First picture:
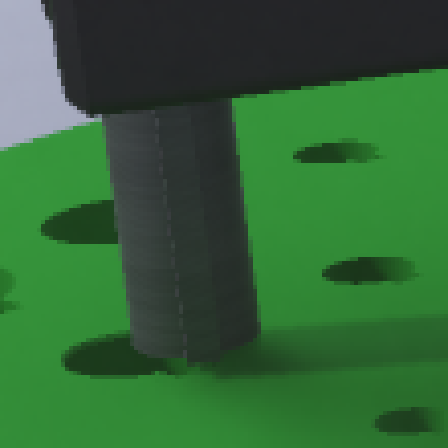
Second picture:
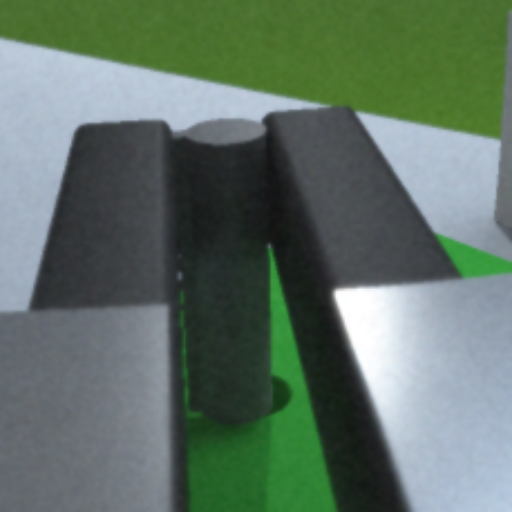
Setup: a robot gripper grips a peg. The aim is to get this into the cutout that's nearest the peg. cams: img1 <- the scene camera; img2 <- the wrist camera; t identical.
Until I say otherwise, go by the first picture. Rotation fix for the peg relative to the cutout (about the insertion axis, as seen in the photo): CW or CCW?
CCW

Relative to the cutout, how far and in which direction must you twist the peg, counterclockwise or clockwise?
Twist it 36° counterclockwise.

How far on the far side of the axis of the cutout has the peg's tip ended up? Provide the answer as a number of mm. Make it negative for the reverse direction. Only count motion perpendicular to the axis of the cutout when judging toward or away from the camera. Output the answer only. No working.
-2

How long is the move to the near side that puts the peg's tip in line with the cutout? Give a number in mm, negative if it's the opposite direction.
-2

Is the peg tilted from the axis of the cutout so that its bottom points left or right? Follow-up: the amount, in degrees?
Right, 1°

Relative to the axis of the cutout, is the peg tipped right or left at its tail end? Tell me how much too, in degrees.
Left, 1°

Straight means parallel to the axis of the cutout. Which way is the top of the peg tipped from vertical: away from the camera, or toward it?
toward

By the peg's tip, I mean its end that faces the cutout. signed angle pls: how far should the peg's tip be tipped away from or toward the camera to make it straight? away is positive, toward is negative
-2°
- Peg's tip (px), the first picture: [196, 336]
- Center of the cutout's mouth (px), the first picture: [137, 352]
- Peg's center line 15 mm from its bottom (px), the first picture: [173, 158]
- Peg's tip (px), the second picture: [236, 404]
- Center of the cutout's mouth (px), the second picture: [250, 393]
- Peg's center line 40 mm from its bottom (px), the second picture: [226, 143]
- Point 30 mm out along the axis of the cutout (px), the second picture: [253, 211]
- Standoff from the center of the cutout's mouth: 2 mm
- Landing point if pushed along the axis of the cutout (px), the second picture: [236, 412]
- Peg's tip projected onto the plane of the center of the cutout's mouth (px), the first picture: [198, 354]
